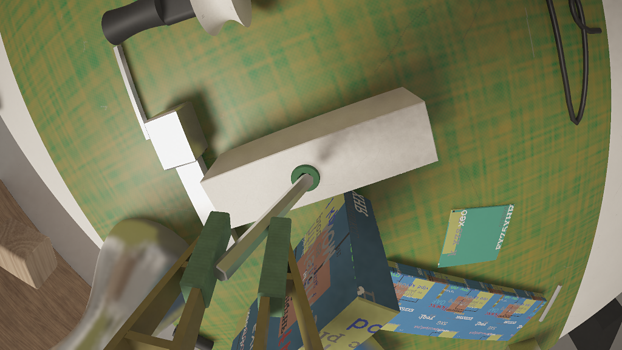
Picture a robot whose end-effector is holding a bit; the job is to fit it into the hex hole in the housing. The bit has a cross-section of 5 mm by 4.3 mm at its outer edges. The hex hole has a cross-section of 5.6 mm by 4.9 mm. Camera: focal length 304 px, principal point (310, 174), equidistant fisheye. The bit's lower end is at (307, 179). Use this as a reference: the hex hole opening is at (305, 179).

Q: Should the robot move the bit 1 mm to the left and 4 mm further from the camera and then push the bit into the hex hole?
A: No. Tilt the bit's rear end 21 degrees to the right, pivoting on its tip. Roll it 18 degrees anticlockwise, as seen from its rear end. Then make that move, and push it straight in.
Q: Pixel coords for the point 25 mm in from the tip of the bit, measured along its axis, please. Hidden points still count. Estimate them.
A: (273, 215)
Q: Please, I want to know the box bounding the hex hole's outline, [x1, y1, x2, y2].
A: [298, 173, 312, 185]
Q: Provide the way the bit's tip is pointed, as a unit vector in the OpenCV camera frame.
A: [0.38, -0.41, 0.83]
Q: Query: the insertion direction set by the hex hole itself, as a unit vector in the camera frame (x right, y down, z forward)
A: [0.02, -0.44, 0.90]
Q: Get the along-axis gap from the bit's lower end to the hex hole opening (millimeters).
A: 8
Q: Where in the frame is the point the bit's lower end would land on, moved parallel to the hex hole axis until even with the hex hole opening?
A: (308, 169)
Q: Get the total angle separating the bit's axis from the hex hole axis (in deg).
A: 21
